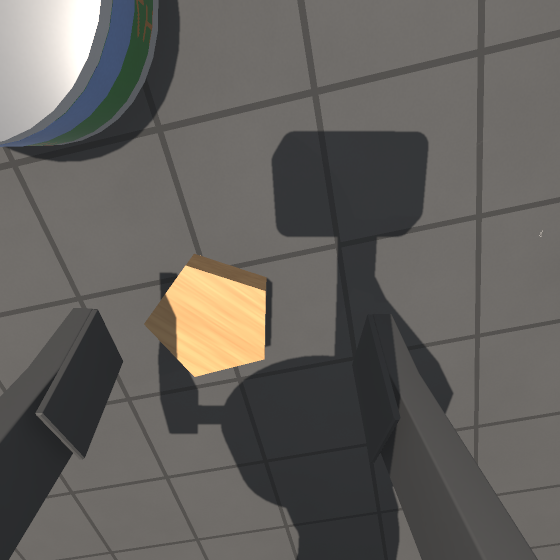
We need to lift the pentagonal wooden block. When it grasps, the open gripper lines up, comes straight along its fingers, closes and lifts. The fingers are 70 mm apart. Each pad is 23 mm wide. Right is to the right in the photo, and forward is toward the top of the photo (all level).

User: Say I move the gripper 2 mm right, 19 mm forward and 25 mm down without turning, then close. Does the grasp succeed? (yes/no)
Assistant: no

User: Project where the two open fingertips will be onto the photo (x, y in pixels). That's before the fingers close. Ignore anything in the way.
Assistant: (140, 246) and (352, 251)

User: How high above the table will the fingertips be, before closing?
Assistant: 16 mm

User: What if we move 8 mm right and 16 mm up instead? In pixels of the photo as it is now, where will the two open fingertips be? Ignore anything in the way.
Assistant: (118, 371) and (407, 376)

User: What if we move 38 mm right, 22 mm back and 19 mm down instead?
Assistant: (253, 358) and (446, 362)

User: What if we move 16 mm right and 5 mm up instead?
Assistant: (162, 345) and (420, 350)

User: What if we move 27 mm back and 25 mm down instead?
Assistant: (154, 361) and (338, 364)

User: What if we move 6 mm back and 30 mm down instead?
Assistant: (151, 306) and (339, 310)

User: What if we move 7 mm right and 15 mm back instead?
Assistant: (146, 379) and (379, 382)
